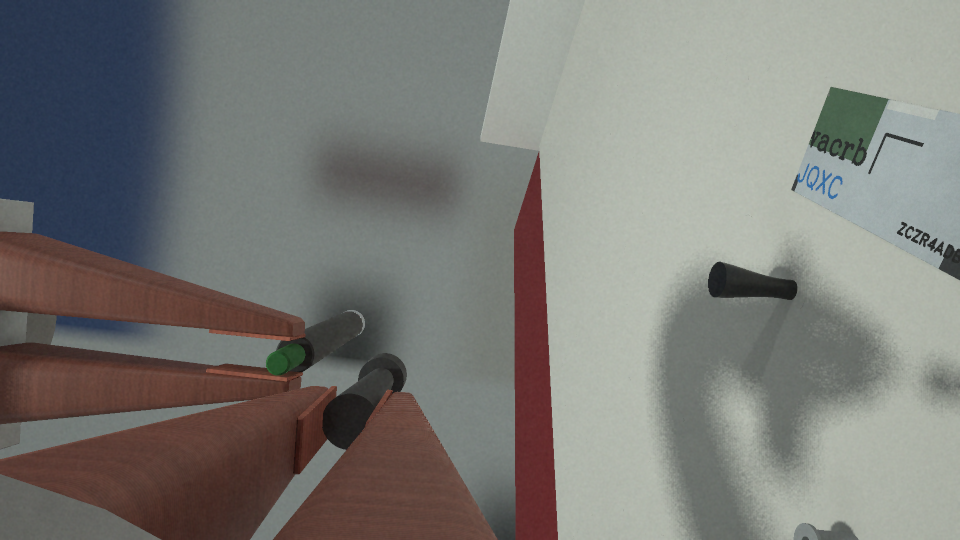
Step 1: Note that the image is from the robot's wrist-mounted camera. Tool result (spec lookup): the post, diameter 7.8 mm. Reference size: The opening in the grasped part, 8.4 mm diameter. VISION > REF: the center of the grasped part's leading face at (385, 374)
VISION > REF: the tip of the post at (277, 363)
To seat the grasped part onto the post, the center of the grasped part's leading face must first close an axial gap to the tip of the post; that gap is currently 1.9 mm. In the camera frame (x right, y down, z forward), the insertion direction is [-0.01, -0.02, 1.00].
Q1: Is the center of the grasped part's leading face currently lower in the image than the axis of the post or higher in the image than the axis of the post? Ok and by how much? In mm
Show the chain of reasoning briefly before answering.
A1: Leading end at (385, 374), post at (277, 363)
Gap along the axis ≈ 1.9 mm
Pushed straight on, it lands at (386, 373)
Its miss has a component of 10.0 px down in the image
Scale that way ≈ 3.15 px/mm
Offset = 10.0 / 3.15 = 3.2 mm
=> 3.2 mm lower

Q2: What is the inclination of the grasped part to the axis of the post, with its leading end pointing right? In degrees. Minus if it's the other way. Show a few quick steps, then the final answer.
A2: Leading end at (385, 374)
50 mm back along its center line: (354, 416)
If it were straight, that would be at (354, 416)
The difference has a component of 0.0 px right
At about 4.33 px/mm, that's 0.0 / 4.33 = 0.0 mm
Its tail end leans asin(0.0 / 50) = 0° that way
=> 0

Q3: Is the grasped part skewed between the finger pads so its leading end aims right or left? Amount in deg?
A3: 0°

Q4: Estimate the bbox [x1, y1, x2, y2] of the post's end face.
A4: [267, 353, 287, 373]

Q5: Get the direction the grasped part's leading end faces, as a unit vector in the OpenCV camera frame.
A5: [-0.01, -0.02, 1.00]

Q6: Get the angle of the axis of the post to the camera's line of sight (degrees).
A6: 20

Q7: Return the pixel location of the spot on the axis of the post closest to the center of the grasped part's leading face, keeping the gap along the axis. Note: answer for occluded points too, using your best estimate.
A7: (275, 364)
